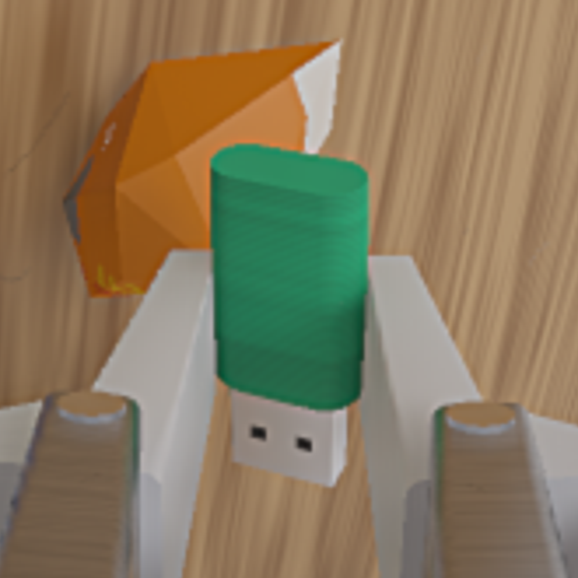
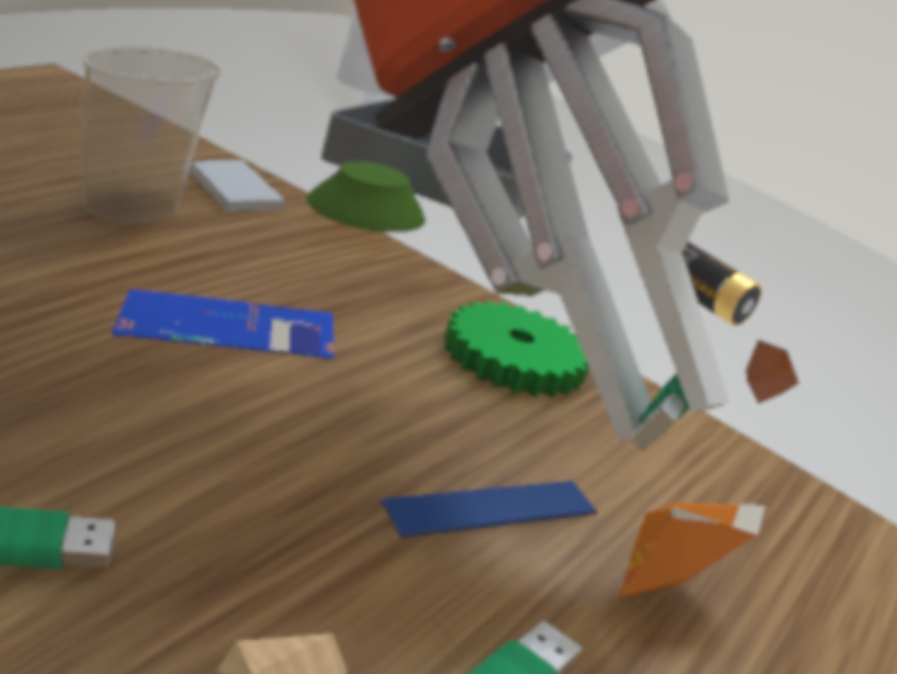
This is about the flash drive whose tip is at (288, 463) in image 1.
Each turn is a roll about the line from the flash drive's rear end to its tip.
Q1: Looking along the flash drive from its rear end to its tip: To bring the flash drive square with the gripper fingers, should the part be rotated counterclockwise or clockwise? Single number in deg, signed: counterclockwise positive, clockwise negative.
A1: 20
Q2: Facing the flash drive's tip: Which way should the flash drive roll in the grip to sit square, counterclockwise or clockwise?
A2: Clockwise
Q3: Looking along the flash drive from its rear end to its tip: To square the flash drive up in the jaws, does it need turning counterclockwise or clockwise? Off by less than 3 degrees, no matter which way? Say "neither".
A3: Counterclockwise
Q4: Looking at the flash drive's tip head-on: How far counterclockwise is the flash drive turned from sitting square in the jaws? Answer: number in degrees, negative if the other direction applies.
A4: 20
